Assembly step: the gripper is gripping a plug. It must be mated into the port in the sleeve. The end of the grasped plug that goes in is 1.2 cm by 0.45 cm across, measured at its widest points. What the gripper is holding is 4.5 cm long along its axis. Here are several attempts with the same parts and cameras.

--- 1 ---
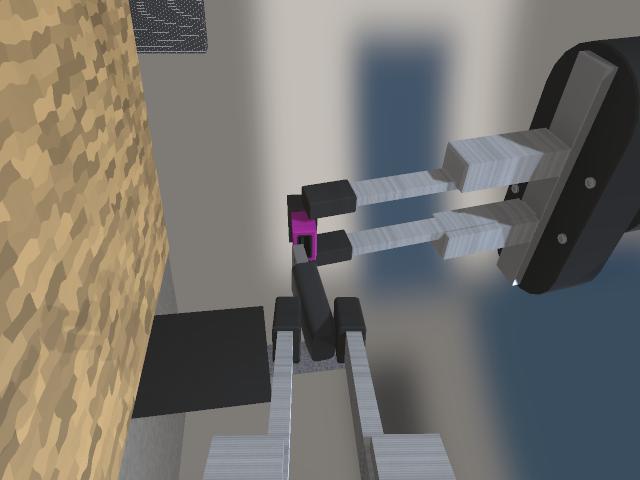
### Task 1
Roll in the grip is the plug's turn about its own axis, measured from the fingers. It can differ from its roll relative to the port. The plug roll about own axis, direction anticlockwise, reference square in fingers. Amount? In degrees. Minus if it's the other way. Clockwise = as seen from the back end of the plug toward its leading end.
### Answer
0
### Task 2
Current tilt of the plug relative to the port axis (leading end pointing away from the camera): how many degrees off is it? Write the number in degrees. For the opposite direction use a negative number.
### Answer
-1
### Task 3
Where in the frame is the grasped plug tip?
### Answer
(297, 255)
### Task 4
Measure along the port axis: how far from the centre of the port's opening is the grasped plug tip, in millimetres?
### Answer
10 mm

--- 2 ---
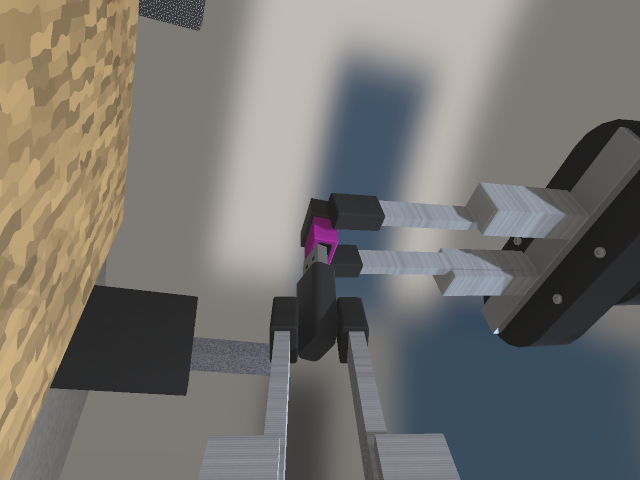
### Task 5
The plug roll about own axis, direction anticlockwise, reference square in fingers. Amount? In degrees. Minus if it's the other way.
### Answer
-27
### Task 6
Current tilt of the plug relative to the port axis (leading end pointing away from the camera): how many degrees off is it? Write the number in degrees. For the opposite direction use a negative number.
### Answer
0
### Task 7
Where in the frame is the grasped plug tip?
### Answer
(314, 254)
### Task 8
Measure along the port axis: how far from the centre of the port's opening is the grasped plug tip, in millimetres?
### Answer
2 mm

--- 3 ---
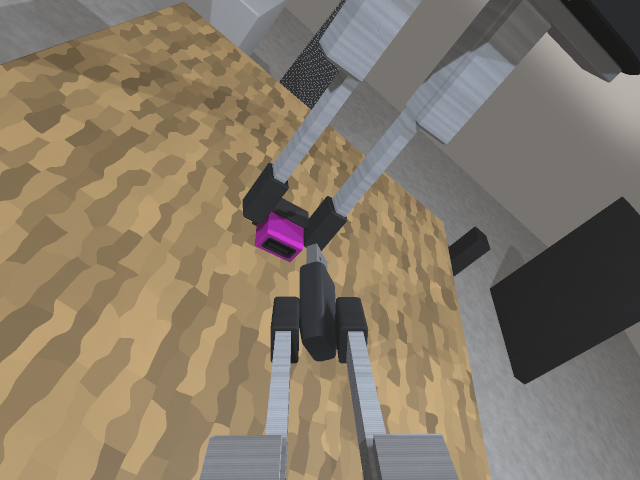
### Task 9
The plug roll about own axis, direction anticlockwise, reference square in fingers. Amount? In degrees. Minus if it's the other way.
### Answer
+23
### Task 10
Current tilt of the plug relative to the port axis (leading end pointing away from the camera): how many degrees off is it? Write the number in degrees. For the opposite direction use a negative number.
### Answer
+2
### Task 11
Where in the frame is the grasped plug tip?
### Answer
(317, 254)
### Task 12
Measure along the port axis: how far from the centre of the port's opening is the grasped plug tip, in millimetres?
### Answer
4 mm

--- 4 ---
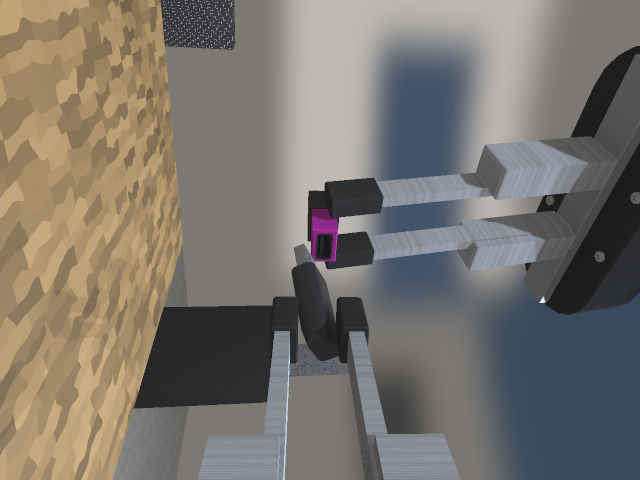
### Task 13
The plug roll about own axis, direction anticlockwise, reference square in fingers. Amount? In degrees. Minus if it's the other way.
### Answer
+24
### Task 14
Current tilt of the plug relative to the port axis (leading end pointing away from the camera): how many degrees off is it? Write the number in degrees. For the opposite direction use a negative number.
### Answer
-1
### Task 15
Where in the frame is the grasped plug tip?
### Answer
(304, 254)
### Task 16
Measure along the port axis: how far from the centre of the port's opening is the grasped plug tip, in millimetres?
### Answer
1 mm

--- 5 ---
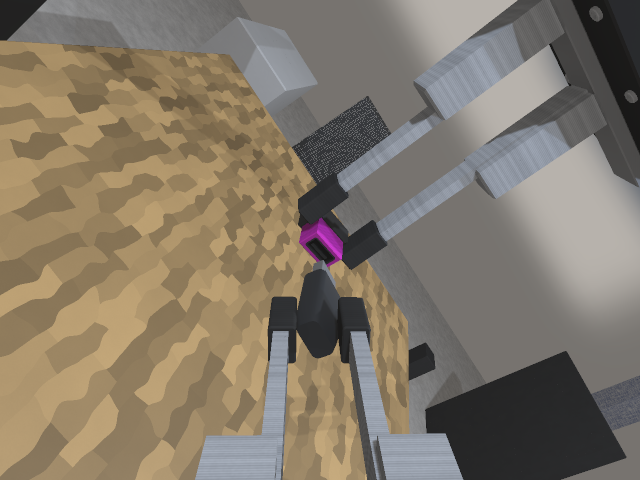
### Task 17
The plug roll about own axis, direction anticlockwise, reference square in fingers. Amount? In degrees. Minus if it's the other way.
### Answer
+28
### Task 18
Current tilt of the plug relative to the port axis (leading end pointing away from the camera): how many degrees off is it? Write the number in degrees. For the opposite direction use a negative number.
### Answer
+9
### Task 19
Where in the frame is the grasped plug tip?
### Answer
(324, 273)
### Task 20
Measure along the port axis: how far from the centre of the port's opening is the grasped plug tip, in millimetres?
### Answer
10 mm

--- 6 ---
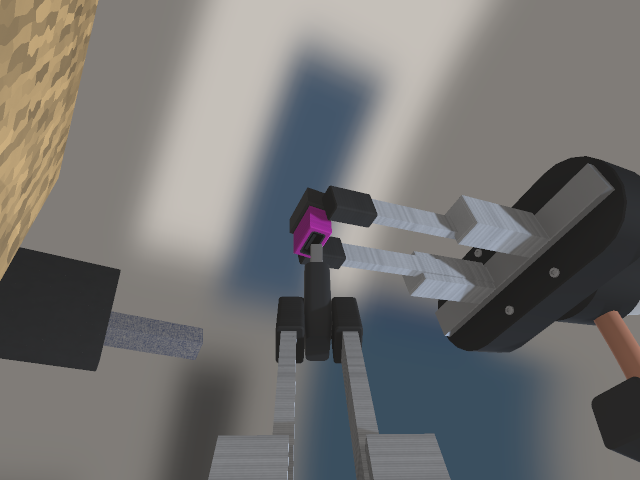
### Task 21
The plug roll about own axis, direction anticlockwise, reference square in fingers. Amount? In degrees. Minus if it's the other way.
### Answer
0
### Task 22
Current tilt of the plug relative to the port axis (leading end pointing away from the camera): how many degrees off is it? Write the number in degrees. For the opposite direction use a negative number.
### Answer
+1
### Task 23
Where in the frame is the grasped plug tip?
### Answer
(316, 254)
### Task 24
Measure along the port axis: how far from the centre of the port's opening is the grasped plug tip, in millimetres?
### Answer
9 mm

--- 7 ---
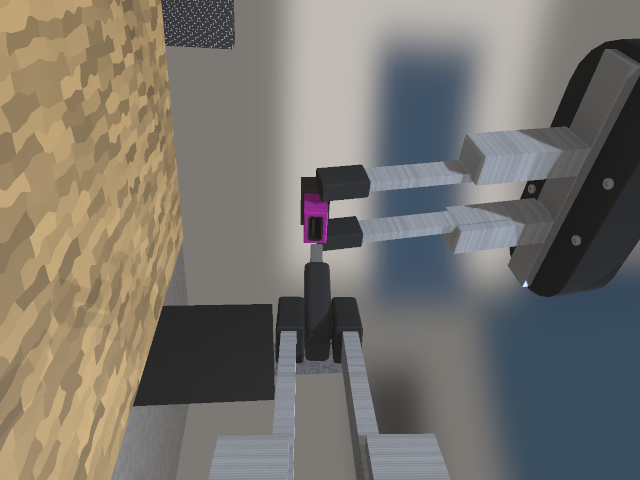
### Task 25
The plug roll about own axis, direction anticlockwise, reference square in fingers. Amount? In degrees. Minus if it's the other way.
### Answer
0
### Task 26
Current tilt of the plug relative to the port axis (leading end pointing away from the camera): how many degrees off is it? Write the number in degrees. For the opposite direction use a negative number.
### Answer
0
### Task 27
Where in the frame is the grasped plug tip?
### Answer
(316, 254)
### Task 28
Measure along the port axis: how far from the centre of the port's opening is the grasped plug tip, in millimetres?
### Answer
15 mm

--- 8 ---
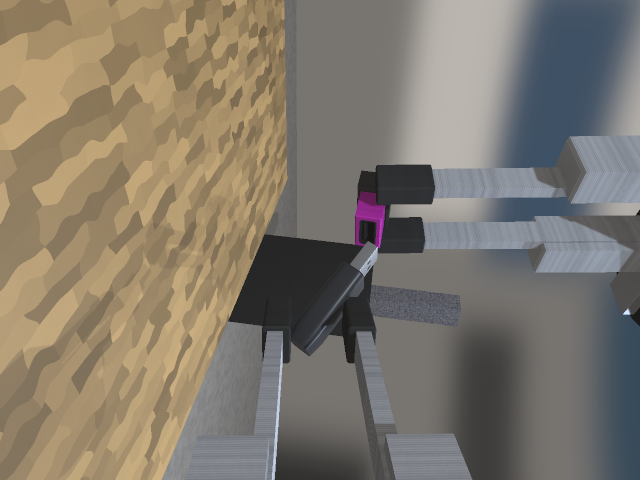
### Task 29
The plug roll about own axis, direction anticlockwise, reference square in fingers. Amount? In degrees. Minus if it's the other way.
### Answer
+10
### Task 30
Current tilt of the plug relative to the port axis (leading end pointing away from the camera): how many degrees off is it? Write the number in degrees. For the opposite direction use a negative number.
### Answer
-17
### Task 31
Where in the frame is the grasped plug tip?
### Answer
(372, 250)
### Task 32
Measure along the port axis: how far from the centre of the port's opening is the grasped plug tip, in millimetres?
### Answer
7 mm
